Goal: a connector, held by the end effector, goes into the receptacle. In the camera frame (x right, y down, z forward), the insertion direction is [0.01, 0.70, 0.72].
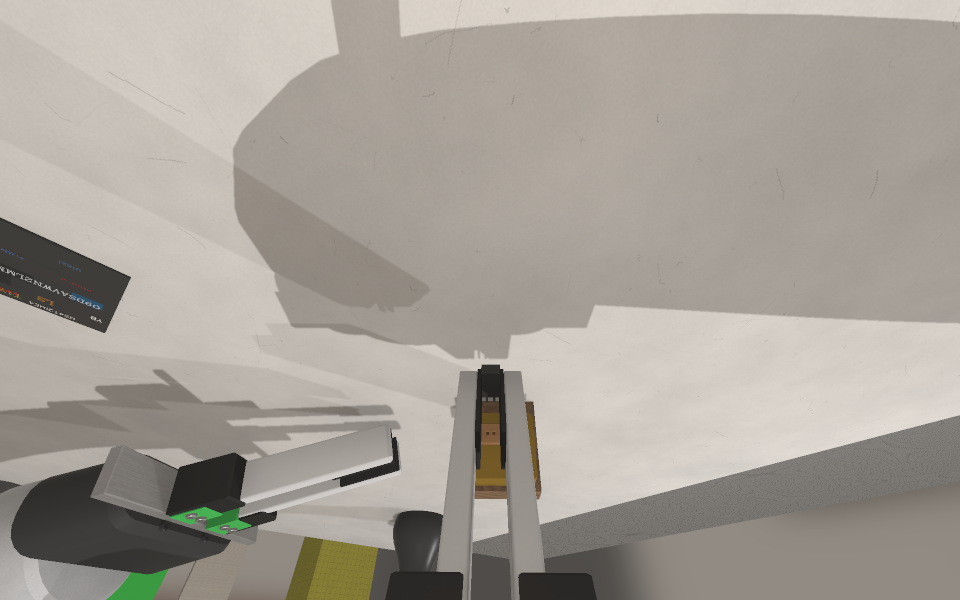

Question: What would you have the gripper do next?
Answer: It's lined up and straight, so slide it straight in.
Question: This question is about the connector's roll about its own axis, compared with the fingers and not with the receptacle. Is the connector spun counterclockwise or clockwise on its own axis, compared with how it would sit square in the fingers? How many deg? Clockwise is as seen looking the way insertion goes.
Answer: Hard to tell from this view: somewhere between 5° clockwise and 25° counterclockwise. A closer look or another angle would help.
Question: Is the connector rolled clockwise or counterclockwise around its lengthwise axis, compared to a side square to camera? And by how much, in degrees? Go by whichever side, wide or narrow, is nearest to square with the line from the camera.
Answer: Unclear from this view: somewhere between 15° clockwise and 14° counterclockwise. I'd look again from closer, or from another side.
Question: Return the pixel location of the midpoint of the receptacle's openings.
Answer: [490, 433]
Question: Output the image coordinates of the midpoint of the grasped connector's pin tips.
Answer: [490, 401]
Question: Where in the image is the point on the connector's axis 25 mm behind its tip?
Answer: [490, 372]
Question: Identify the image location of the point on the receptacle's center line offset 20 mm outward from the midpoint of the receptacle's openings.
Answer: [490, 416]
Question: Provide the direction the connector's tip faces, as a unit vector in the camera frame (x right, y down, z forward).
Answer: [0.01, 0.69, 0.72]
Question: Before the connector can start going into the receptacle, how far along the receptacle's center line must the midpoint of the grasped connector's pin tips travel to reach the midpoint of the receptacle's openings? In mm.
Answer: 36 mm
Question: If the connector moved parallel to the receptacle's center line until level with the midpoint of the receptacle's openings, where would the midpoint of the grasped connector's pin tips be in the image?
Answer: [490, 433]
